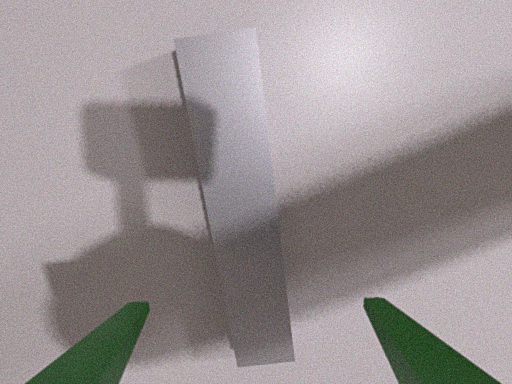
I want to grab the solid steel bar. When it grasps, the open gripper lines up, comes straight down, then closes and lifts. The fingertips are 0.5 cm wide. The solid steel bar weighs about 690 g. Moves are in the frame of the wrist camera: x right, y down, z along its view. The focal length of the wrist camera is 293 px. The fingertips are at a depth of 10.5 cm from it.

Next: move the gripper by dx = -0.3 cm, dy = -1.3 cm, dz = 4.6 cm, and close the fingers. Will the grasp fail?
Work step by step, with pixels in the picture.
Open fingertips: (176, 245) and (325, 242)
Their height above the table: 0.7 cm
Way in: clear.
The fingers overlap it by 0.9 cm from their tips.
Width at the pads: 3.2 cm
Once gripped, the pads press on it about 5° from head-on.
Weight: about 690 g
Center of mass: (245, 221), 1.3 cm horizontally from the middle of where it's gripped
The pads can hold that.
Answer: No.

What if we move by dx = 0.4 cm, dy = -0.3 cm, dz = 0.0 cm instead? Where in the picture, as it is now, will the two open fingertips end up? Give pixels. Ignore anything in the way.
(160, 297) and (374, 293)

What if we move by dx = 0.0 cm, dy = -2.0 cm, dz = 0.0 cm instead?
(149, 250) and (363, 246)
